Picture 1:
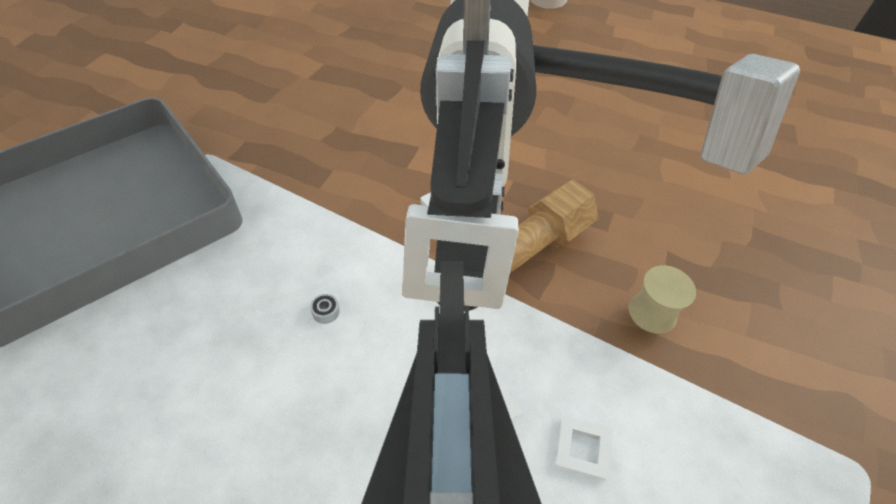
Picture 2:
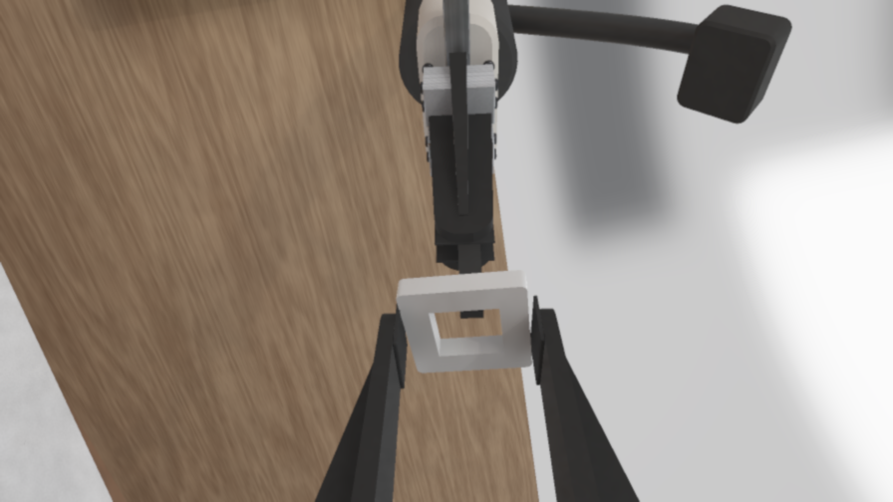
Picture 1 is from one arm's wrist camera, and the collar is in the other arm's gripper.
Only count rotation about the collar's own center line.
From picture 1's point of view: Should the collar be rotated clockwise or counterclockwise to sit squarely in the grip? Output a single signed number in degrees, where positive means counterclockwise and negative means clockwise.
5.4

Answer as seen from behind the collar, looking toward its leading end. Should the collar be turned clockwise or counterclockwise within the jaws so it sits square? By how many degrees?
5.4° clockwise
